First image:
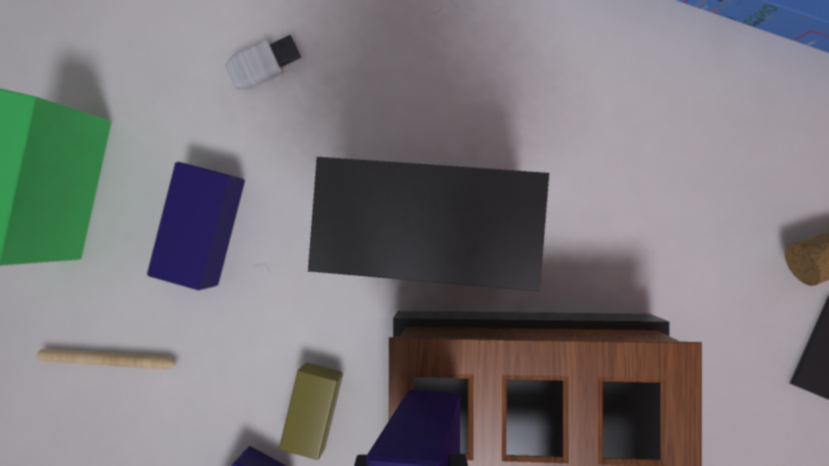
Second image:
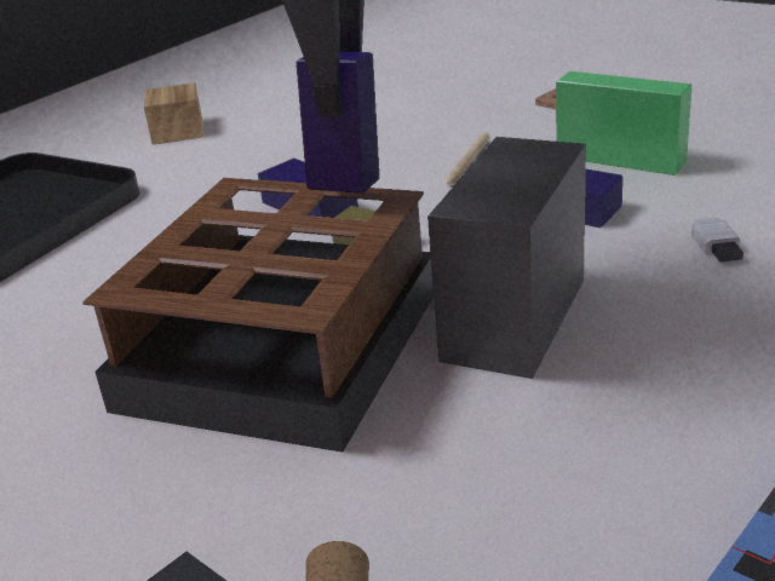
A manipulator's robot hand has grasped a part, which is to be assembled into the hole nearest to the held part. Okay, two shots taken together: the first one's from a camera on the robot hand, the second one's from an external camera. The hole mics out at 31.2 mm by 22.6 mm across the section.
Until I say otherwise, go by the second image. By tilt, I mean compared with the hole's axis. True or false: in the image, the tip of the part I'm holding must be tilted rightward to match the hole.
True
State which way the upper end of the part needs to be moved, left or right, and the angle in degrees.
Left, 3 degrees
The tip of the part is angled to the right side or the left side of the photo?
It is angled to the left side.
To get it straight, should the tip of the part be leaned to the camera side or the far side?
Lean it 6° to the far side.
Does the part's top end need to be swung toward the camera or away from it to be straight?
The top end needs to be swung toward the camera.
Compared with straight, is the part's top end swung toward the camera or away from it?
The top end is swung away from the camera.
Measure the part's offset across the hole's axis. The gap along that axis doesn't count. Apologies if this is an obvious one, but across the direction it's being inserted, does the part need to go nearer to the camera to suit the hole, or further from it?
nearer
